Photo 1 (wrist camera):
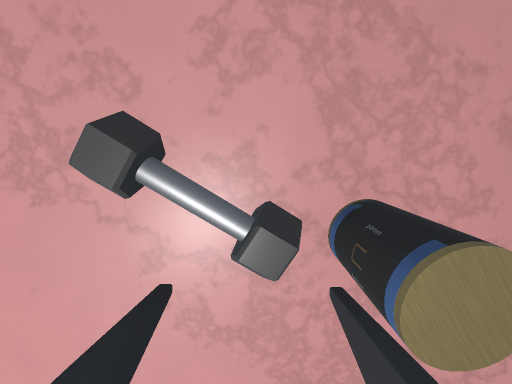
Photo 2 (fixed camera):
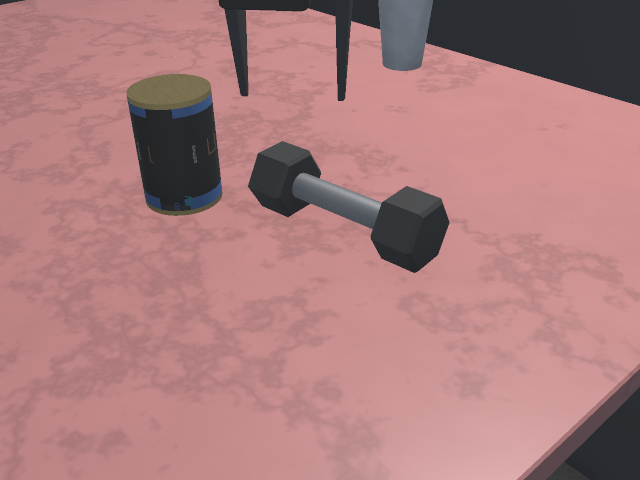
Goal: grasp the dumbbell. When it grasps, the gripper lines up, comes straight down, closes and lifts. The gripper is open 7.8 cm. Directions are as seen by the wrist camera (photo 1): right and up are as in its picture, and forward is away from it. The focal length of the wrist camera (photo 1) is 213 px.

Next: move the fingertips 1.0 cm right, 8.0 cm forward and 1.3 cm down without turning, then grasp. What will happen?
It slips out of the fingers as they lift.

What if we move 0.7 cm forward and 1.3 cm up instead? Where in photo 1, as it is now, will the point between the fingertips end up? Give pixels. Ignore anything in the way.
(251, 260)

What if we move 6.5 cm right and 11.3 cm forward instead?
(317, 239)

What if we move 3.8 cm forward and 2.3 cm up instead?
(252, 230)

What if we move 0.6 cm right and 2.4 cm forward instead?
(262, 271)
